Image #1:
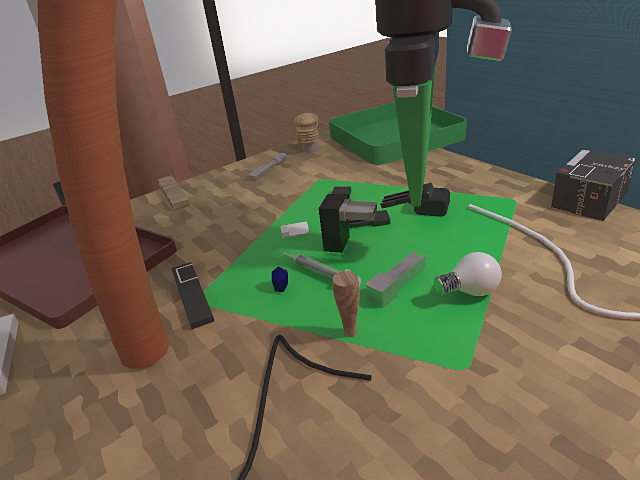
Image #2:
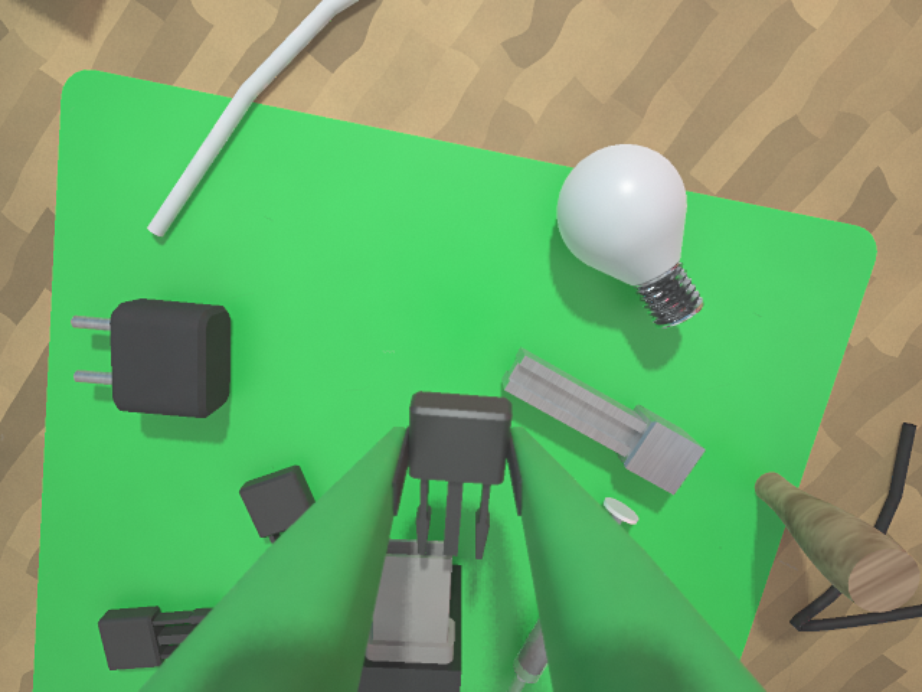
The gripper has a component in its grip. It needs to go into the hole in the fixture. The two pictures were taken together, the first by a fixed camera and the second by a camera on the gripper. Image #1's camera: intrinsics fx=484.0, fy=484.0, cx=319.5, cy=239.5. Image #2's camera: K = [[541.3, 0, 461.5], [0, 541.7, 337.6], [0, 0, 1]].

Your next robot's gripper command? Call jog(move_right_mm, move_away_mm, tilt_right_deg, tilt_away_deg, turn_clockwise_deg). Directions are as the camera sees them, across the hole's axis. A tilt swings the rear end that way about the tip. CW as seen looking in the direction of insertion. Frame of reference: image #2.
jog(-10.4, 17.1, 0, 18, -2)
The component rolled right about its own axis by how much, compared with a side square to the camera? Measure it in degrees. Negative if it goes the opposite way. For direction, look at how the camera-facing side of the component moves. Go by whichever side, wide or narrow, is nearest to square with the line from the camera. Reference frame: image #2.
0
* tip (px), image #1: [382, 202]
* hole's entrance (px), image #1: [374, 211]
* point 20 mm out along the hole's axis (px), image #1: [394, 212]
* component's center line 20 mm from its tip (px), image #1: [402, 197]
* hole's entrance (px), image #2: [414, 548]
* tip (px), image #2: [450, 548]
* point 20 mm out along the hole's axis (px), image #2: [416, 487]
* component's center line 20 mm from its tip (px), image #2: [454, 494]
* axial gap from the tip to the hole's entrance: 11.2 mm
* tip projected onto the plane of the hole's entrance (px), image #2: [448, 585]
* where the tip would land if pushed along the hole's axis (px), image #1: [371, 201]
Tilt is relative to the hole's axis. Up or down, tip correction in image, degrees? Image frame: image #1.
Up 16°
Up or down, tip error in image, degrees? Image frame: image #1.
Down 16°
